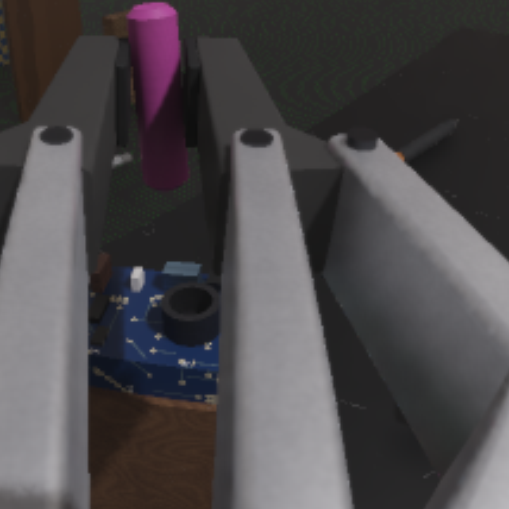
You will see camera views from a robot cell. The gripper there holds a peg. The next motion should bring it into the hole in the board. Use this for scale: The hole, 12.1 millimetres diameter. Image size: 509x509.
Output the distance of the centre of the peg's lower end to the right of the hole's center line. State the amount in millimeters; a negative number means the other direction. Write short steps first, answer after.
Leading end at x=166, y=183, hole at x=190, y=300
Gap along the axis ≈ 40.3 mm
Pushed straight in, it lands at x=175, y=306
Its miss has a component of 15.3 px to the left
Scale that way ≈ 3.64 px/mm
Offset = 15.3 / 3.64 = 4.2 mm
=> -4.2

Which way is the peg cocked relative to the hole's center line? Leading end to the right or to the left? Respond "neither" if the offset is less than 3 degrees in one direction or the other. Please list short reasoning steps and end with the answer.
Leading end at x=166, y=183
30 mm back along its center line: x=156, y=65
If it were straight, that would be at x=157, y=65
The difference has a component of 1.7 px to the left
At about 4.5 px/mm, that's 1.7 / 4.5 = 0.4 mm
Its upper end leans asin(0.4 / 30) = 1° that way, so its leading end points to the right
=> neither

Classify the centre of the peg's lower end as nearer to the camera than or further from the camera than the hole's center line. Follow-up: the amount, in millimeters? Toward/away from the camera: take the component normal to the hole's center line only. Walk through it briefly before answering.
Leading end at x=166, y=183, hole at x=190, y=300
Gap along the axis ≈ 40.3 mm
Pushed straight in, it lands at x=175, y=306
Its miss has a component of 4.5 px nearer to the camera
Scale that way ≈ 2.34 px/mm
Offset = 4.5 / 2.34 = 1.9 mm
=> nearer, 1.9 mm
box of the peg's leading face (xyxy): [151, 176, 182, 191]
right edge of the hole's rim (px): x=212, y=299
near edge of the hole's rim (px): x=191, y=315
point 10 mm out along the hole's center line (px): x=189, y=273
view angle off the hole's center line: 48 degrees
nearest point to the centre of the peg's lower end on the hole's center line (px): x=183, y=178
